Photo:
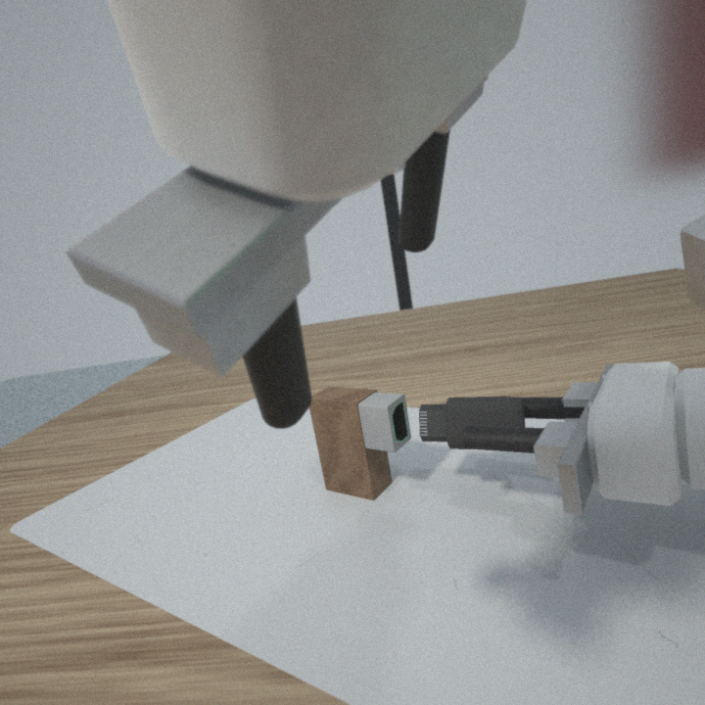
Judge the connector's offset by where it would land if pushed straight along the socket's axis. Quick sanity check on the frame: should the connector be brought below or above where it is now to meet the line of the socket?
Below

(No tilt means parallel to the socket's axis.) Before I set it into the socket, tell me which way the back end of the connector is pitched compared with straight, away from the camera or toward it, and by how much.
Away from the camera by 12°

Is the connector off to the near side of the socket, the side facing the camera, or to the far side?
far

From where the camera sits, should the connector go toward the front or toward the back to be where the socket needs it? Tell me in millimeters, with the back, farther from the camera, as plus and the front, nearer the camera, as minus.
-2.5 mm

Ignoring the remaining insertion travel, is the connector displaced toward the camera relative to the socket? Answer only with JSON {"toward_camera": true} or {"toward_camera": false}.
{"toward_camera": false}

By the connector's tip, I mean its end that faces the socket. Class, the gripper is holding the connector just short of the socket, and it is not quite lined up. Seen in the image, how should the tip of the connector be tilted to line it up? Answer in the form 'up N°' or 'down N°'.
up 6°

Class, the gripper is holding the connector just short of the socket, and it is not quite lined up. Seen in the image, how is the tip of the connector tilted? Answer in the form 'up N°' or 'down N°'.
down 6°
